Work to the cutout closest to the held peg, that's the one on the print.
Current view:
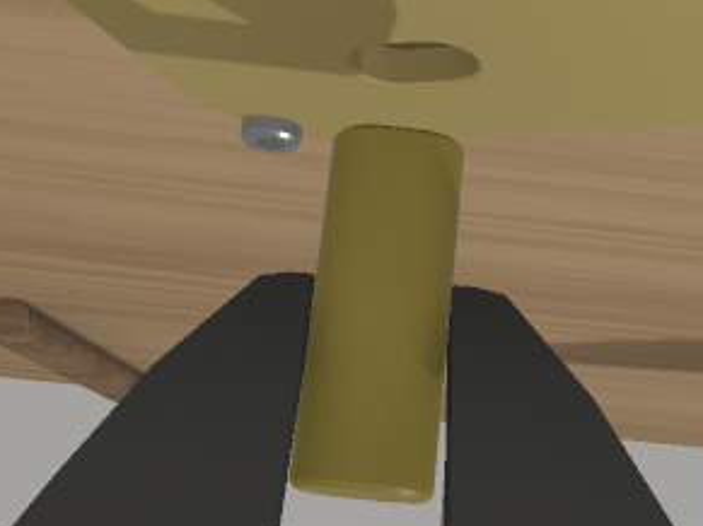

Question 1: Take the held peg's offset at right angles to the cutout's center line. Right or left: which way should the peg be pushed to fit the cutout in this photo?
It should be pushed to the right.
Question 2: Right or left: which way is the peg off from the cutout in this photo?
It's off to the left.
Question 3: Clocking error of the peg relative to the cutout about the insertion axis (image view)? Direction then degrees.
CW 22 deg
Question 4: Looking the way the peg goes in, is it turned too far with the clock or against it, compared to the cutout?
With it
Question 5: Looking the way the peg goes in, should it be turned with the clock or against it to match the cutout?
Against it
